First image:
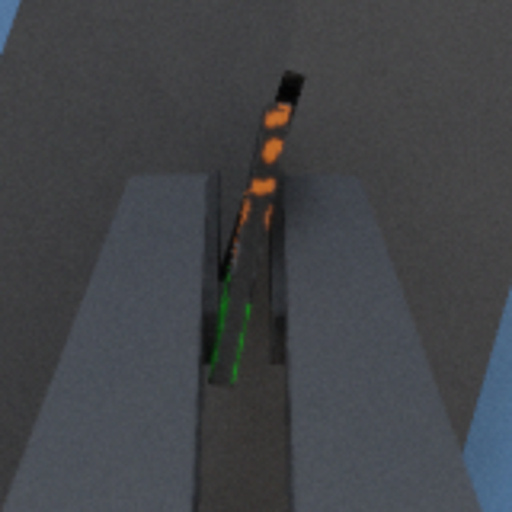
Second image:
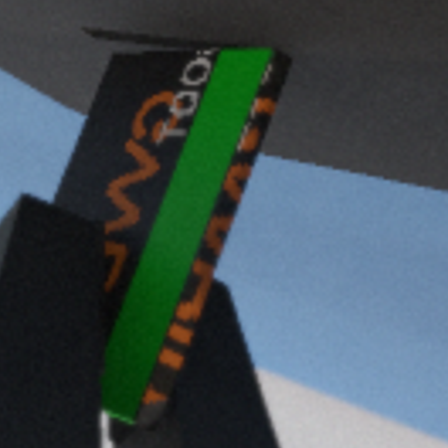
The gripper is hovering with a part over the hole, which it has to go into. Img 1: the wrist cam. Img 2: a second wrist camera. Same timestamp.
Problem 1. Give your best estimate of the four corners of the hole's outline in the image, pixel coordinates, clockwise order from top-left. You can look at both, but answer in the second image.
[77, 26], [246, 45], [264, 59], [94, 38]
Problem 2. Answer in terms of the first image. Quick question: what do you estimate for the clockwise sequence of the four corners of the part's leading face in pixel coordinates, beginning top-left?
[262, 112], [280, 116], [235, 333], [216, 329]
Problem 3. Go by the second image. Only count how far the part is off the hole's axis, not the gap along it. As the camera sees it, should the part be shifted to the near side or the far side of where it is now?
the far side
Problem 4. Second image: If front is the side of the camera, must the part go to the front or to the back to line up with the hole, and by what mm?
To the back, 4.1 mm.
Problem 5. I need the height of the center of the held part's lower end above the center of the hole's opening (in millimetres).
0.9 mm
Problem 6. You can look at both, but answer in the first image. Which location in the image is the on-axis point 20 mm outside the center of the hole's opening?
[268, 169]
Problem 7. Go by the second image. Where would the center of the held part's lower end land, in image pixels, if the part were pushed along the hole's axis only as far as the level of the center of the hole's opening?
[200, 45]
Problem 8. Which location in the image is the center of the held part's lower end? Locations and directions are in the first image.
[248, 222]
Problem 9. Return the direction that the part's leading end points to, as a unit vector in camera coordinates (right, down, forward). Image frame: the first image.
[-0.04, 0.08, 1.00]
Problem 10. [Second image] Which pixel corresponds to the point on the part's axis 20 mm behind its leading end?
[114, 263]
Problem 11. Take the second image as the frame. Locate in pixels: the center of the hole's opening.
[164, 41]
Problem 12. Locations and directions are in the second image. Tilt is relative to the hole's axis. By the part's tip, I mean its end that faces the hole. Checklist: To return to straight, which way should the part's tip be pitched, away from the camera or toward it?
The tip should be pitched 2° toward the camera.
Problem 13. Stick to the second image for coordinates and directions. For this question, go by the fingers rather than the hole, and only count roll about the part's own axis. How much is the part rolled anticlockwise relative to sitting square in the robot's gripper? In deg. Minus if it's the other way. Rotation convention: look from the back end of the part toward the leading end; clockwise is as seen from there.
-12
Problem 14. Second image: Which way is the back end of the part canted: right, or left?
It's canted right.
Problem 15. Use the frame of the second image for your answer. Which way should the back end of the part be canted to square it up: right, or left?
It should be canted left.
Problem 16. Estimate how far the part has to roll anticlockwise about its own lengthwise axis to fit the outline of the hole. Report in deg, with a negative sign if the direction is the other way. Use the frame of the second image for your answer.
-6
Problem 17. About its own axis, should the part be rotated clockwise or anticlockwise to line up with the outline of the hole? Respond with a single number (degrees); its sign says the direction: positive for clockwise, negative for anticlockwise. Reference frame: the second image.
6
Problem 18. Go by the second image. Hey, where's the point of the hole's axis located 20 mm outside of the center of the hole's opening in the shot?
[77, 240]
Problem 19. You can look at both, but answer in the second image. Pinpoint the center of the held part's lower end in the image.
[196, 54]
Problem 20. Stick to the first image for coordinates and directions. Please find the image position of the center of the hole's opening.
[261, 176]
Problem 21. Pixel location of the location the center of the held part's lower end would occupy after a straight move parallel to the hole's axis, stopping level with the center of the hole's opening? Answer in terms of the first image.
[248, 222]
